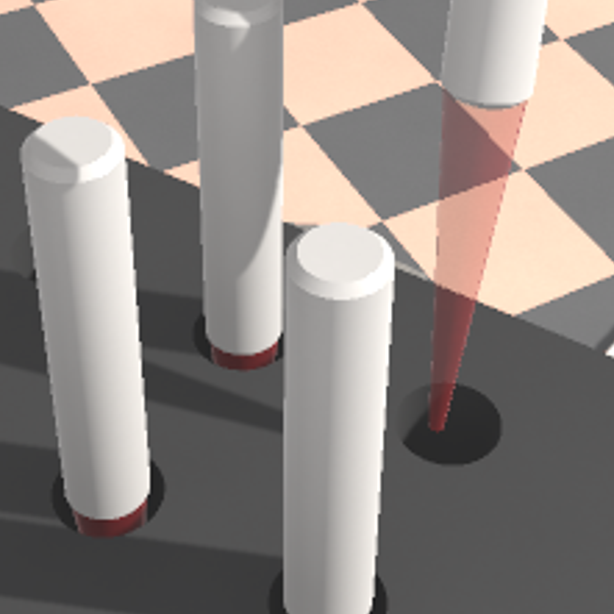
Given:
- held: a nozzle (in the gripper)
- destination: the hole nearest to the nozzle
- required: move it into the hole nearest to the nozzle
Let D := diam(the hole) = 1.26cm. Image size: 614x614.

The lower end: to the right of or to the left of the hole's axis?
Left
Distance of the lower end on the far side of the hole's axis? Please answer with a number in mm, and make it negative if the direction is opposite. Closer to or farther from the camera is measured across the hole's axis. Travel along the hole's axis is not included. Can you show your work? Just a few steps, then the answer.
Lower end at [436, 426], hole at [448, 423]
Gap along the axis ≈ 5.5 mm
Pushed straight in, it lands at [432, 458]
Its miss has a component of 36.7 px nearer to the camera
Scale that way ≈ 6.72 px/mm
Offset = 36.7 / 6.72 = 5.5 mm
So: -5.5
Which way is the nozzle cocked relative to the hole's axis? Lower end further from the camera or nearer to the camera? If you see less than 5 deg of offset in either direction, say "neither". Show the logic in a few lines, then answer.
If it were straight, the nozzle would be seen about 41° from end-on
It's seen about 55° from end-on
Its back end leans 55 - 41 = 14° further from the camera, so its lower end points nearer to the camera
So: Nearer
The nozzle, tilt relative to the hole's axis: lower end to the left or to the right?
Left
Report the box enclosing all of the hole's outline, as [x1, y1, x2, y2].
[395, 382, 502, 465]
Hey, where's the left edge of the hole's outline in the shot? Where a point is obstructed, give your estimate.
[395, 417]
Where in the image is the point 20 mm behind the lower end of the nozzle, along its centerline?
[458, 273]
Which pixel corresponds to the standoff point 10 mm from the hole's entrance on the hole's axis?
[454, 364]
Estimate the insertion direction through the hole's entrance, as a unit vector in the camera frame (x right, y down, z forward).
[-0.03, 0.77, 0.64]
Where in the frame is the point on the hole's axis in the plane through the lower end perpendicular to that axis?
[451, 391]
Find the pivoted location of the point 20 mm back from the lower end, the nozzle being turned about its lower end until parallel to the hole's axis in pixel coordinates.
[448, 301]
